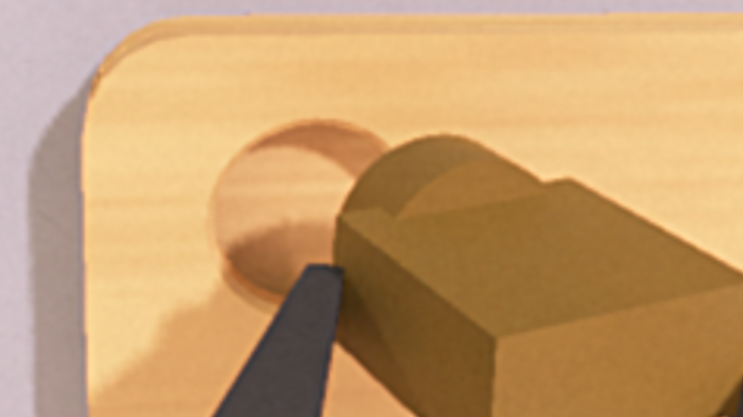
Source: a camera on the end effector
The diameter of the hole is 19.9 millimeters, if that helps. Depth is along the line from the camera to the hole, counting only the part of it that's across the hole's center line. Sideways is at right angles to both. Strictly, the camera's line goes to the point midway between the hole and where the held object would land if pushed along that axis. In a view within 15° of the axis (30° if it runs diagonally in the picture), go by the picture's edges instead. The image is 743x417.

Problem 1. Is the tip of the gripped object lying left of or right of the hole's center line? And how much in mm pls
9.2 mm right

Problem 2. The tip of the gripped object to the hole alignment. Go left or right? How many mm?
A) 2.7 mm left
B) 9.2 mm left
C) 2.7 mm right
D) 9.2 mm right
B

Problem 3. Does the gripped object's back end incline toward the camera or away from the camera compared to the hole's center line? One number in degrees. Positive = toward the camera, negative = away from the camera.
-9

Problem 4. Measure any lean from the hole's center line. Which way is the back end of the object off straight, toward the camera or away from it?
Away from the camera, by 9°.

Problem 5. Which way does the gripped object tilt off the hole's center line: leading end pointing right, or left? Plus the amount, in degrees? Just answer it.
16° left
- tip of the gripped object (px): (422, 231)
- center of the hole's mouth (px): (314, 221)
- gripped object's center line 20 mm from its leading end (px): (541, 316)
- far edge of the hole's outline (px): (350, 304)
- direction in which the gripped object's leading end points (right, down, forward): [-0.52, -0.24, 0.82]
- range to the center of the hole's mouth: 14.5 cm
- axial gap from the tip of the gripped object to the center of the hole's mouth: 13.0 mm
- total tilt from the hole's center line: 18°
